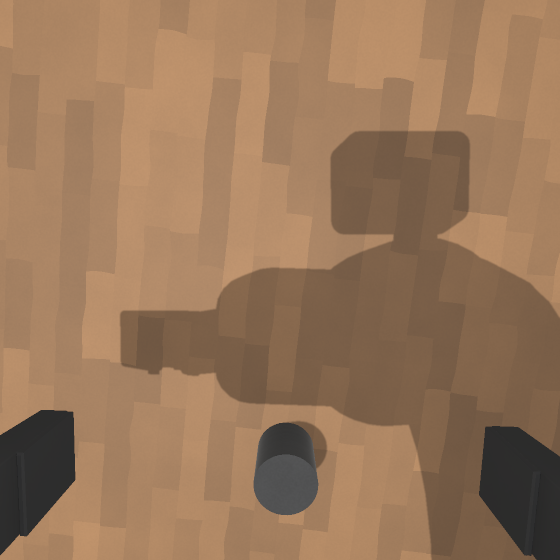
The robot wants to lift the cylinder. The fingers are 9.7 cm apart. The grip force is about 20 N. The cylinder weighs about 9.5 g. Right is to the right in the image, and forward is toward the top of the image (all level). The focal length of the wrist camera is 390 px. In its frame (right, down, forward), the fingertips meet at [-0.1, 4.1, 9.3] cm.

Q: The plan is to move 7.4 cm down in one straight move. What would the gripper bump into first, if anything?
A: The table

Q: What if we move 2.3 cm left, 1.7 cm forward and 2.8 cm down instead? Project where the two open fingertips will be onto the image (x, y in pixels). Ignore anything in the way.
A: [47, 344] and [362, 355]

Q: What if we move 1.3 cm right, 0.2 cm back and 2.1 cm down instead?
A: [158, 416] and [491, 428]
